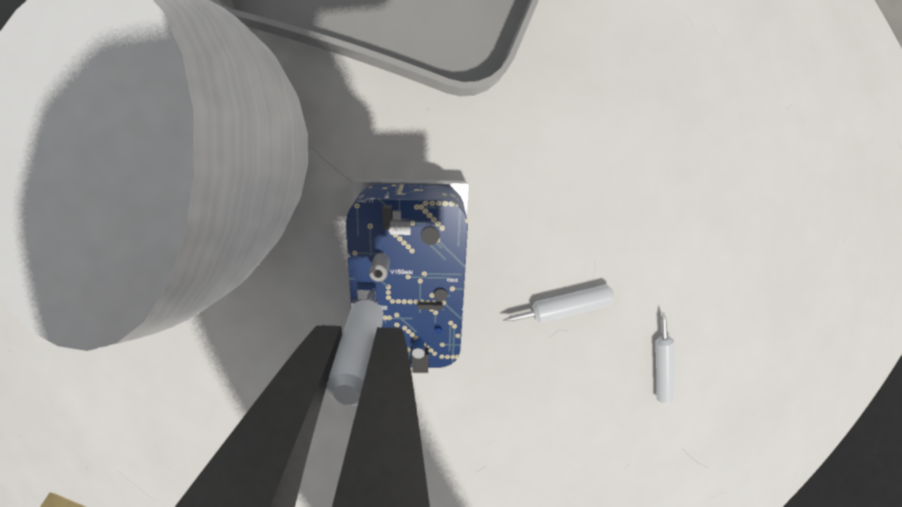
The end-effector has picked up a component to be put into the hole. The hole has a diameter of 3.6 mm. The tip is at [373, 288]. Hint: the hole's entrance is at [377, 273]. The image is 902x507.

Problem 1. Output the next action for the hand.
It's lined up and straight, so push it straight in.
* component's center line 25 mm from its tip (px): [363, 327]
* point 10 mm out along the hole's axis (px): [374, 286]
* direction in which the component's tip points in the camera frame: [-0.03, -0.39, 0.92]
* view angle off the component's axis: 29°
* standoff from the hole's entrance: 11.7 mm
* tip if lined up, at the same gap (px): [373, 288]
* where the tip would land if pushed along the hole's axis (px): [378, 274]
